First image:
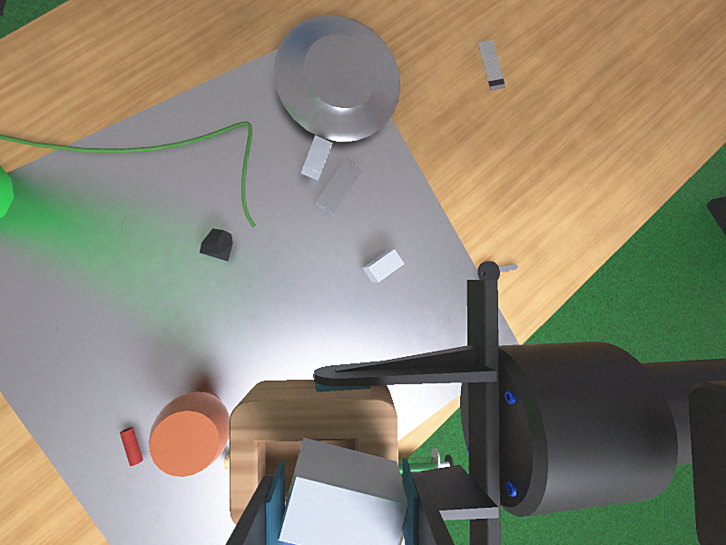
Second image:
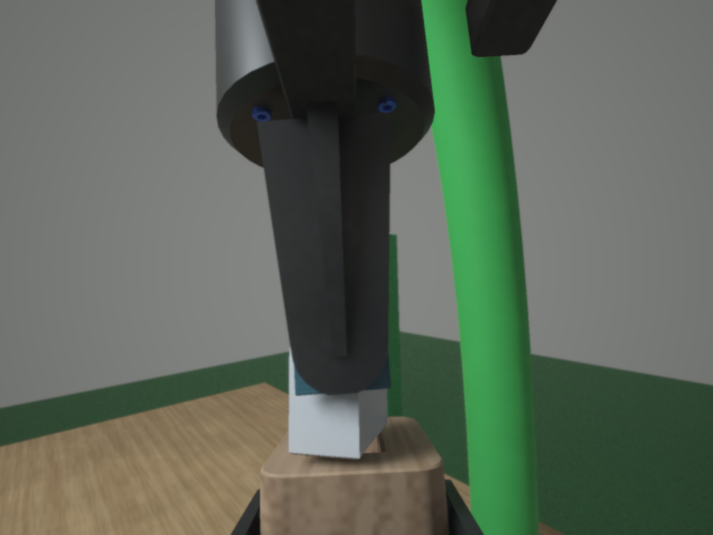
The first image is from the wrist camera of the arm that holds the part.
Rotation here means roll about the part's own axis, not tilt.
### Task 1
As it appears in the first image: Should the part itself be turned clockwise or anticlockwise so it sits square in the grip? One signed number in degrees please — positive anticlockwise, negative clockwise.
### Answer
16
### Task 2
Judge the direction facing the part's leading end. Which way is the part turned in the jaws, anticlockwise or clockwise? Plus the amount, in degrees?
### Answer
16 degrees anticlockwise
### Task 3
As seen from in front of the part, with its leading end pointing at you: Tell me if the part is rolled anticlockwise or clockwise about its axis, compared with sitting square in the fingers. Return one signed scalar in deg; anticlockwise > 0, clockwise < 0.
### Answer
16
